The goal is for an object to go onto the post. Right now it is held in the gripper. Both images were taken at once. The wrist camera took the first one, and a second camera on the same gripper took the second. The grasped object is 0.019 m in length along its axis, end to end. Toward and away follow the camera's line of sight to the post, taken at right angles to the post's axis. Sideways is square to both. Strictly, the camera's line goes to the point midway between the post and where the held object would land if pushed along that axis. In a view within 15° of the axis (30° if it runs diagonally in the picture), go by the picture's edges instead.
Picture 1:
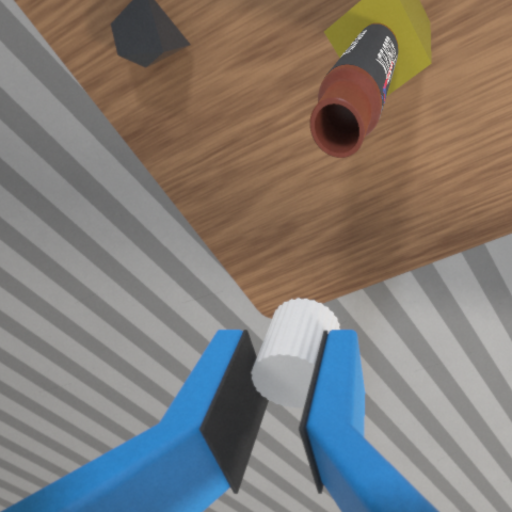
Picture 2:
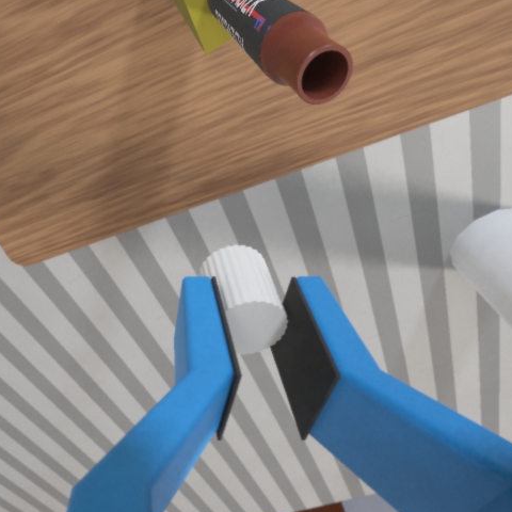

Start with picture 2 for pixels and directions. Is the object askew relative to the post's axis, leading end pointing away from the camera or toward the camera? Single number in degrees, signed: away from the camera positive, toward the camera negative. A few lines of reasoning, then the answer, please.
If it were straight, the object would be seen about 38° from end-on
It's seen about 40° from end-on
Its tail end leans 40 - 38 = 2° away from the camera, so its leading end points toward the camera
Answer: -2

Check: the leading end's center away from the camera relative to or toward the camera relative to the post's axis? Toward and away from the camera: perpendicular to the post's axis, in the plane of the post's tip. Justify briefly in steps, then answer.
Picture 2: leading end at (231, 272), post at (324, 75)
Picture 1: leading end at (307, 326), post at (337, 129)
Let g be the gap along the axis, d the offset away from picture 2's camera, and s the offset to the right in picture 2
s ≈ -34.2 mm
In picture 2 it looks 13.0 mm out along the axis: 0.44 g + 0.84 d + 0.32 s = 13.0
In picture 1 it looks 13.7 mm across the axis (right is positive): 0.96 d + 0.29 s = 13.7
Solving: g = 7.5 mm, d = 24.6 mm
Answer: Away

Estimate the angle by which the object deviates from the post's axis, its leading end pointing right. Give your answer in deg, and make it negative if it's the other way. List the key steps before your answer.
Leading end at (231, 272)
10 mm back along its center line: (239, 300)
If it were straight, that would be at (240, 299)
The difference has a component of 0.7 px left
At about 4.58 px/mm, that's 0.7 / 4.58 = 0.2 mm
Its tail end leans asin(0.2 / 10) = 1° that way, so its leading end points right
Answer: 1
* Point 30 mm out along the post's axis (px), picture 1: (307, 188)
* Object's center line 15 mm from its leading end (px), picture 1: (294, 368)
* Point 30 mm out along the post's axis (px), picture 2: (395, 134)
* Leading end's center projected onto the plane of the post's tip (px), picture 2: (225, 255)
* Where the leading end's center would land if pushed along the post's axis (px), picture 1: (312, 309)

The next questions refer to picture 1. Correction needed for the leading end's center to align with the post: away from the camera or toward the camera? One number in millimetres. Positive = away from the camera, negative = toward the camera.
-41.5
